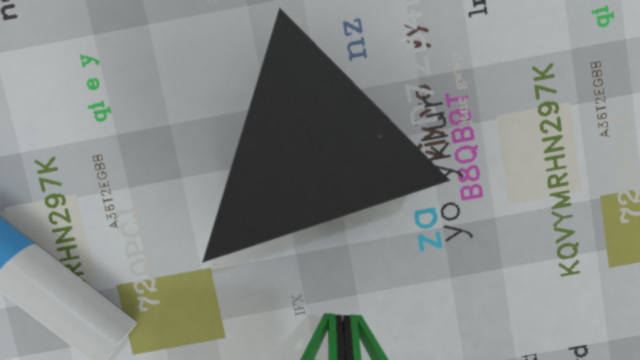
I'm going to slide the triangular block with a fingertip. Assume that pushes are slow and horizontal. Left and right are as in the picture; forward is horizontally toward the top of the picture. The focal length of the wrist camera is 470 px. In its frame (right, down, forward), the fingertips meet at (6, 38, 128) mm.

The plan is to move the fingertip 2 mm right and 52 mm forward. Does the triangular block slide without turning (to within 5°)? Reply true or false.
false

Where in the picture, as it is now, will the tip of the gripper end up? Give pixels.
(349, 127)

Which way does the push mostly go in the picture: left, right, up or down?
up

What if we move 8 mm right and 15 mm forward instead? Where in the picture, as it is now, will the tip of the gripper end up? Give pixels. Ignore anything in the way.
(371, 264)
